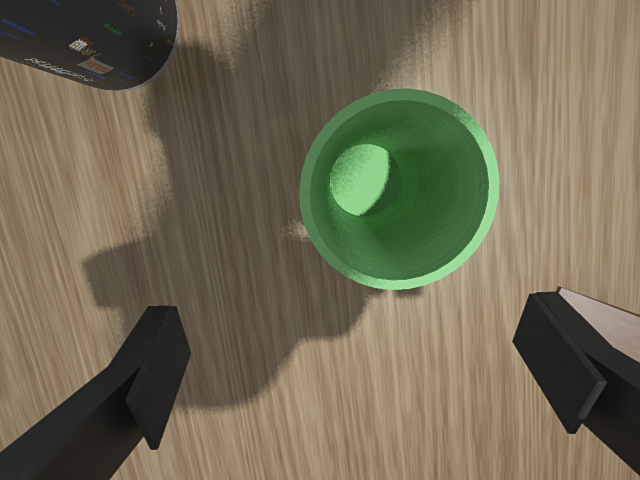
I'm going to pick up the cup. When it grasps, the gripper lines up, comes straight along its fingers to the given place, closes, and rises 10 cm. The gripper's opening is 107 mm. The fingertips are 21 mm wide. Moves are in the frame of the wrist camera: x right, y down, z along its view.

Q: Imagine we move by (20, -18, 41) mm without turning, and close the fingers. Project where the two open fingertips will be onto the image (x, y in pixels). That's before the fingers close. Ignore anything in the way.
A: (265, 264) and (514, 255)

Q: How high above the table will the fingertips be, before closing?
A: 64 mm

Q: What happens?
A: It slips out as the fingers close.

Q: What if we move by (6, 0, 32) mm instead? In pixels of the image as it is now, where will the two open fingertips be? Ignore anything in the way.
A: (229, 310) and (491, 301)

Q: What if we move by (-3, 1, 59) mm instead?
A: (222, 303) and (446, 295)

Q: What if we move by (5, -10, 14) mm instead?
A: (212, 291) and (510, 280)

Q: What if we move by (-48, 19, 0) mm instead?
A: (35, 390) and (370, 378)
